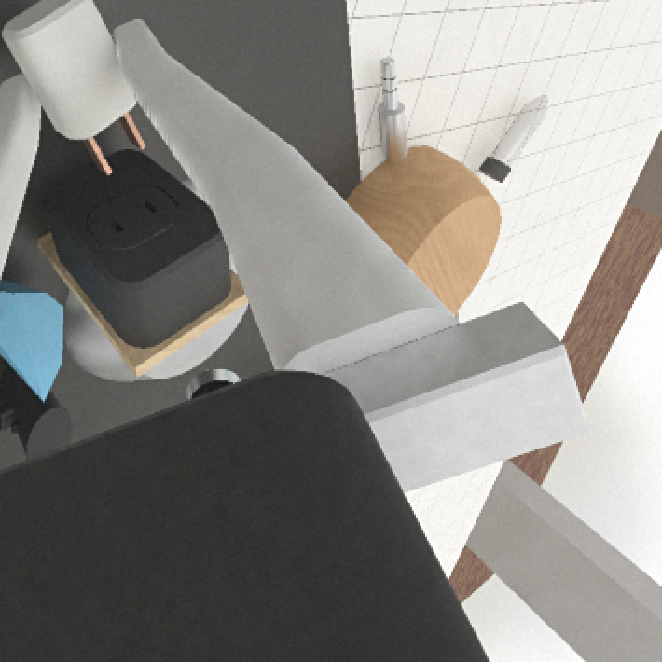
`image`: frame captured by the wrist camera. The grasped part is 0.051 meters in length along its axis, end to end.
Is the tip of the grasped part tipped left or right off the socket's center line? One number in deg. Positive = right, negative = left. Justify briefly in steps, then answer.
Tip at [122, 158]
50 mm back along its center line: [44, 13]
If it were straight, that would be at [95, 6]
The difference has a component of 53.3 px left
At about 3.79 px/mm, that's 53.3 / 3.79 = 14.1 mm
Its tail end leans asin(14.1 / 50) = 16° that way, so its tip points right
So: 16
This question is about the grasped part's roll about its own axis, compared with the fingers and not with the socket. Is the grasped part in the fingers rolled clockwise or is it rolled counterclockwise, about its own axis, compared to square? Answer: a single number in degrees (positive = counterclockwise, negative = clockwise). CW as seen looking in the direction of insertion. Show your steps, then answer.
Across its tip, its midline runs from [103, 172] to [141, 144]
Square in the fingers, that would run from [100, 168] to [144, 149]
So it's rolled about 26° counterclockwise
So: 26
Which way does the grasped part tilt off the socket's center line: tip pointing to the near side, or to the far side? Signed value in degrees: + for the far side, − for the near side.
-9
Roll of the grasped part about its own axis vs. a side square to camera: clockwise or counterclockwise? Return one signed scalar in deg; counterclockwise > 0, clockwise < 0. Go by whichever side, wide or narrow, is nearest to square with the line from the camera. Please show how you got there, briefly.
Across its tip, its midline runs from [103, 172] to [141, 144]
Square to the camera, that would run from [101, 170] to [143, 147]
So it's rolled about 17° counterclockwise
So: 17
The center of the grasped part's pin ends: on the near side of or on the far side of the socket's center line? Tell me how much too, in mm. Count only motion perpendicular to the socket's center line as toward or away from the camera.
far side, 0.2 mm
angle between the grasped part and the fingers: 90°
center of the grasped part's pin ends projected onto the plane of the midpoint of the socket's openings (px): [132, 214]
